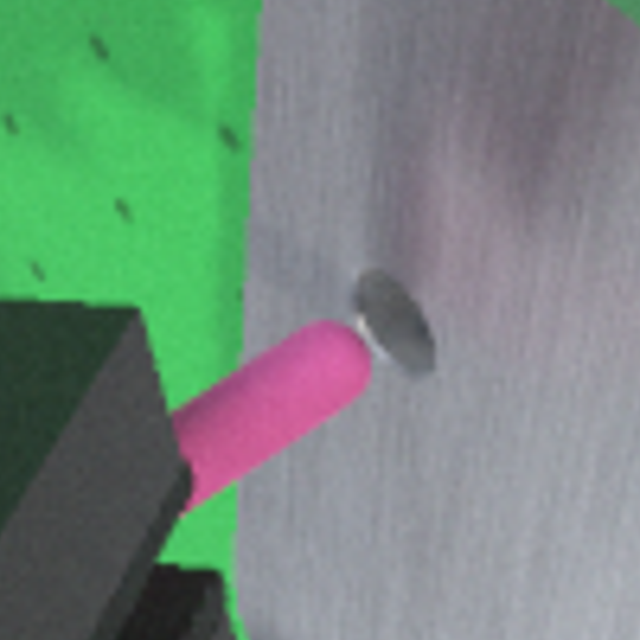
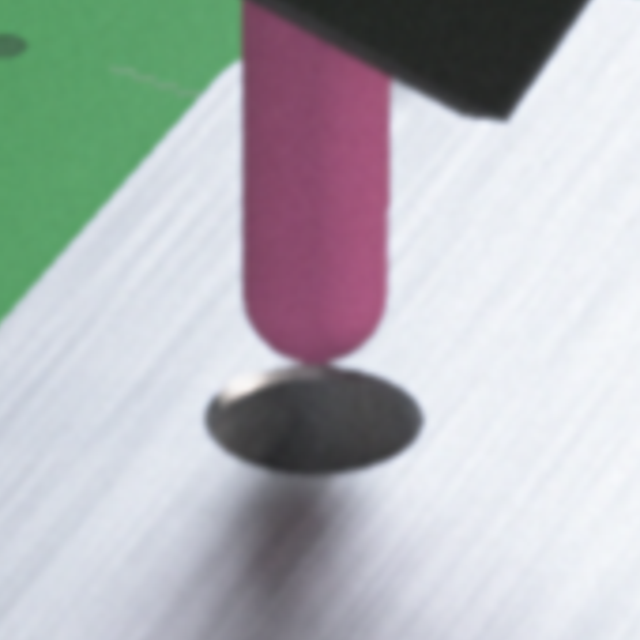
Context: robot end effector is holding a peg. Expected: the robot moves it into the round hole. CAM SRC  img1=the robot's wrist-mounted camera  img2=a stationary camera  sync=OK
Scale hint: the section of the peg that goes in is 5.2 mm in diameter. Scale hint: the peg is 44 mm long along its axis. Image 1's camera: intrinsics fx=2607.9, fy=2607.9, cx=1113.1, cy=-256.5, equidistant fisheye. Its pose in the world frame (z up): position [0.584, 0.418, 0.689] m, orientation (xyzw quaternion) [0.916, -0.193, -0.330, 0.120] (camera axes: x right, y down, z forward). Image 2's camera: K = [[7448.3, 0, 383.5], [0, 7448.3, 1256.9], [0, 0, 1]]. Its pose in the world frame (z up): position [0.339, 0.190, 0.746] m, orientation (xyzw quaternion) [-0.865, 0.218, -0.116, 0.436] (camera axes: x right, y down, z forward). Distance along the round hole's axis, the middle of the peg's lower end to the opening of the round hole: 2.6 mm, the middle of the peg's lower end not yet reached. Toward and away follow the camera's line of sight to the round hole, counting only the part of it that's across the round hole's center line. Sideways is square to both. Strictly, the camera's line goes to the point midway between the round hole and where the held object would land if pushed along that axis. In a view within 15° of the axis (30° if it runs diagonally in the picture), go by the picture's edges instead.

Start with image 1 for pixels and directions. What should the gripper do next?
It's lined up and straight, so push it straight in.
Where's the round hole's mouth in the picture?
[391, 323]
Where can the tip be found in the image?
[359, 343]
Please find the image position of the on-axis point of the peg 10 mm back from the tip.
[232, 427]
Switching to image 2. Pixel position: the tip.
[314, 354]
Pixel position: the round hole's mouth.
[314, 419]
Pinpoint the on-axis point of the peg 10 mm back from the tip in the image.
[316, 99]
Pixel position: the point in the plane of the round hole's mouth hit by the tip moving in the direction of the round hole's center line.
[314, 419]
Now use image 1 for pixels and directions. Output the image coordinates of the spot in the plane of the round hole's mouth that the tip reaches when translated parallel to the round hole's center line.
[391, 322]
